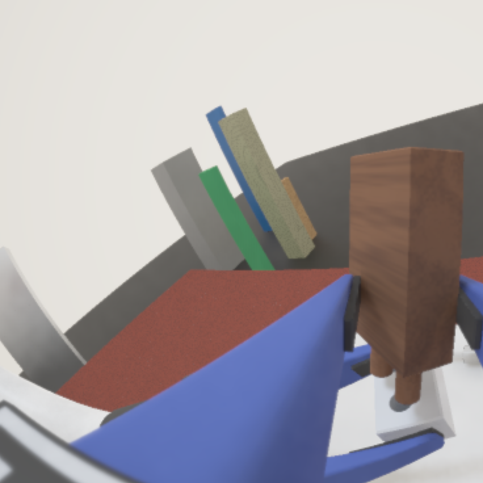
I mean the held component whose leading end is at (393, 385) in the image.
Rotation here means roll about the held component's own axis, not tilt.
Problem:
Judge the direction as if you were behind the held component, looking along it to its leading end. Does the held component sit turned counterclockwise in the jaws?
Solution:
Yes
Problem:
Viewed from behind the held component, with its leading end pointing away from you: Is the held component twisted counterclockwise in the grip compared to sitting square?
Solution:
Yes
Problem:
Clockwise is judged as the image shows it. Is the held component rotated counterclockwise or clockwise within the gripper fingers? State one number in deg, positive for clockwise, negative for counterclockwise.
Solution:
-25.9
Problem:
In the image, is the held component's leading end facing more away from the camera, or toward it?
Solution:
Away
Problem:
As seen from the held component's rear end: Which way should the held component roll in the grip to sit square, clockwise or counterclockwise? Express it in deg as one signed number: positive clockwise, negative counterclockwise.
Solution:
25.9
